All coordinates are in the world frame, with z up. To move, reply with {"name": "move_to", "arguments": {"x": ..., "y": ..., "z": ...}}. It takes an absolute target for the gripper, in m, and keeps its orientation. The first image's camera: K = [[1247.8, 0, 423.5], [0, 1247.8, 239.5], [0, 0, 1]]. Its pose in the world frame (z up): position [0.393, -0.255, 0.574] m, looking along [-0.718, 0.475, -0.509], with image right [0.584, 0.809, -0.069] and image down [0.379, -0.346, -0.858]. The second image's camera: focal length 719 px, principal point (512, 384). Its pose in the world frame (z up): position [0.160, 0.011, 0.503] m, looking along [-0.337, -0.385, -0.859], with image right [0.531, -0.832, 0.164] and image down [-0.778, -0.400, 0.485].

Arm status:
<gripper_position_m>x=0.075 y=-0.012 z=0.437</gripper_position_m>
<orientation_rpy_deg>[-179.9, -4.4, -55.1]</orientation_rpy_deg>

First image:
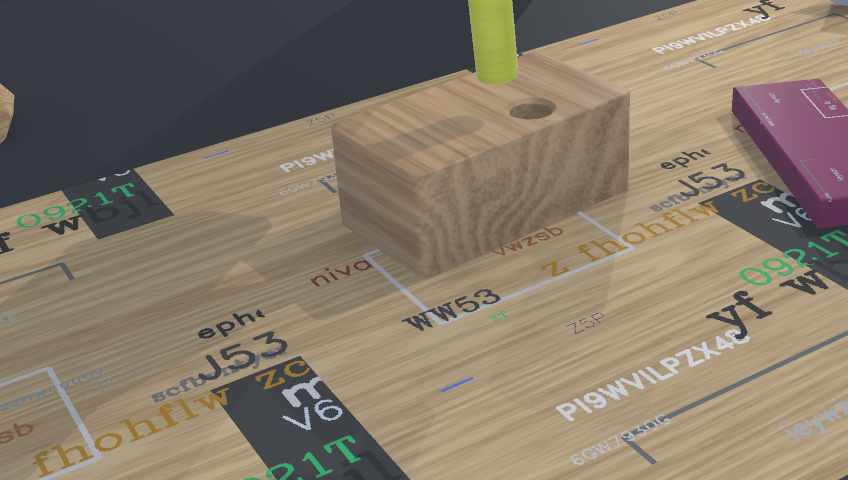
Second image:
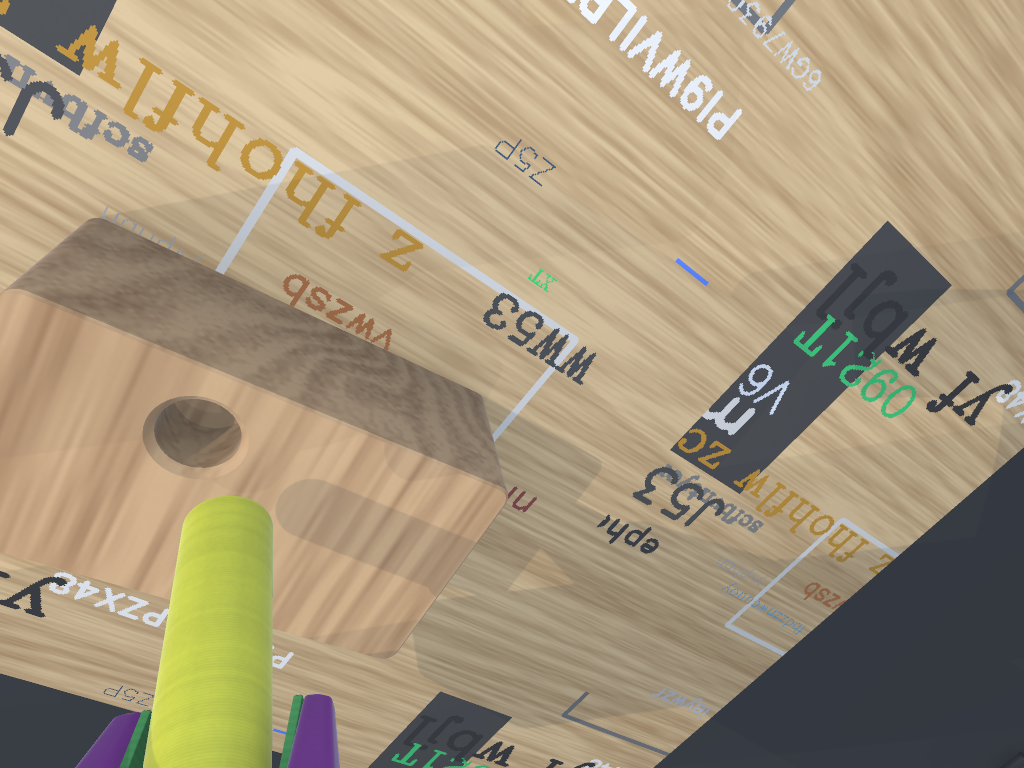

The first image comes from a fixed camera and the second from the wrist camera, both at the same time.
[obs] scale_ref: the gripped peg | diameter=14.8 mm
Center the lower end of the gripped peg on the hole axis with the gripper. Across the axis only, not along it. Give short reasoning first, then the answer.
Now at x=0.075 y=-0.012 z=0.437
Move by x=0.005 y=0.011 z=0.000
x: 0.075 + 0.005 = 0.080
y: -0.012 + 0.011 = -0.001
z: 0.437 + 0.000 = 0.437
Answer: {"name": "move_to", "arguments": {"x": 0.080, "y": -0.001, "z": 0.437}}
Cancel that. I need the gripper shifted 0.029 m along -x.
{"name": "move_to", "arguments": {"x": 0.046, "y": -0.012, "z": 0.437}}
